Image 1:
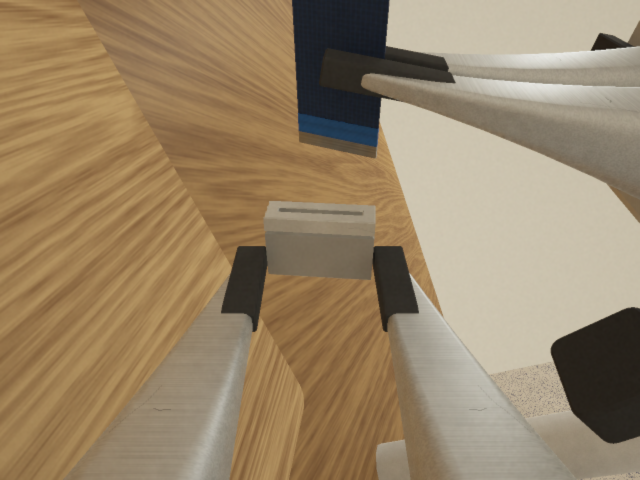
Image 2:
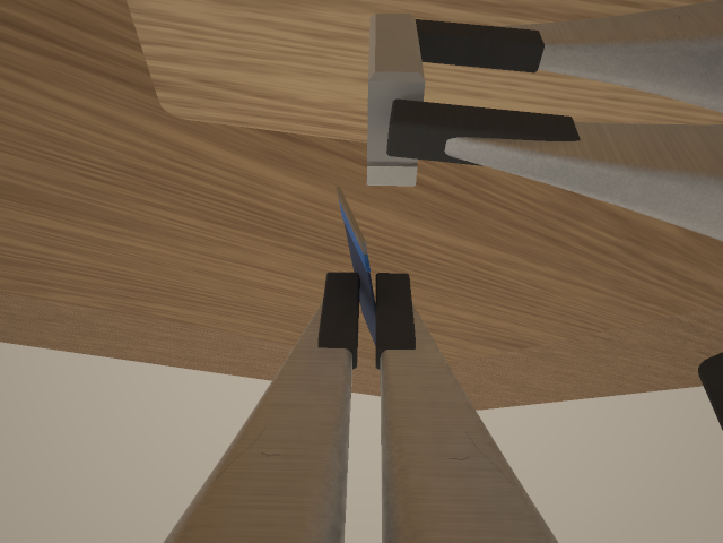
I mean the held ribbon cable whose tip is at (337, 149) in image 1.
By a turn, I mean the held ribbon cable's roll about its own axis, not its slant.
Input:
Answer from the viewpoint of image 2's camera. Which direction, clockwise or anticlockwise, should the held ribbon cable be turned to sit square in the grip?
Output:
Clockwise
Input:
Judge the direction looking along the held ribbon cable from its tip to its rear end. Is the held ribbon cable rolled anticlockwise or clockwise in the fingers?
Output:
Anticlockwise
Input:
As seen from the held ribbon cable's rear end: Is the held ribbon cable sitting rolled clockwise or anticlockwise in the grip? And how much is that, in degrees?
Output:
Clockwise, 17 degrees
